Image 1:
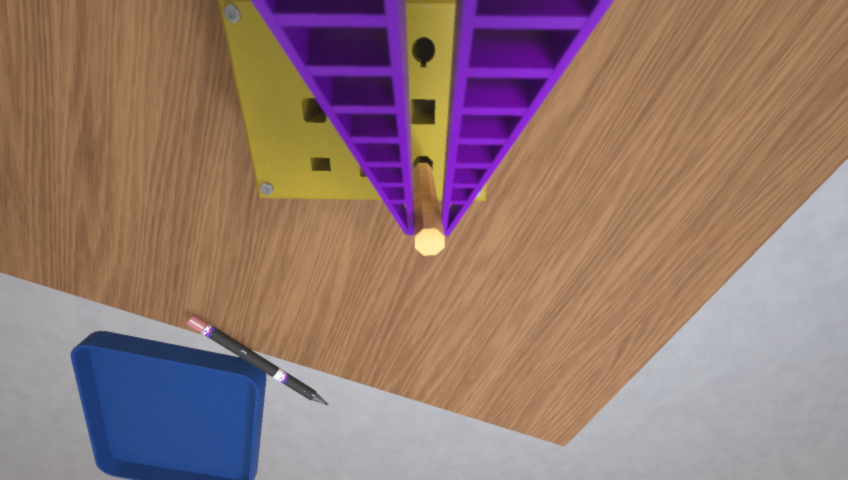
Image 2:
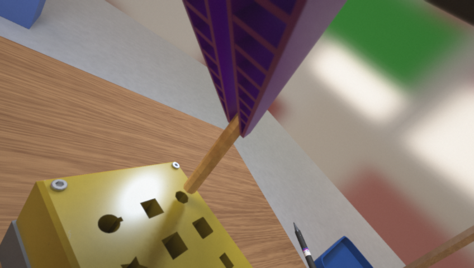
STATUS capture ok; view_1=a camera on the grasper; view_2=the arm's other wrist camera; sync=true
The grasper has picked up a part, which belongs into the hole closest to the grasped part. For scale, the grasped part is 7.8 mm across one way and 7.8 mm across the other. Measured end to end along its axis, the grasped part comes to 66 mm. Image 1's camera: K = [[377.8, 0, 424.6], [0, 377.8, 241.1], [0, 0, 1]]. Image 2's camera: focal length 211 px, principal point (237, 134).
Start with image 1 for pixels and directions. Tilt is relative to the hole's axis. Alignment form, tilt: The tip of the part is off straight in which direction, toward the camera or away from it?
The tip is off straight by 2° away from the camera.
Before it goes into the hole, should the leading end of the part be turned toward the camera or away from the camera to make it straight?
toward
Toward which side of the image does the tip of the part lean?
Left
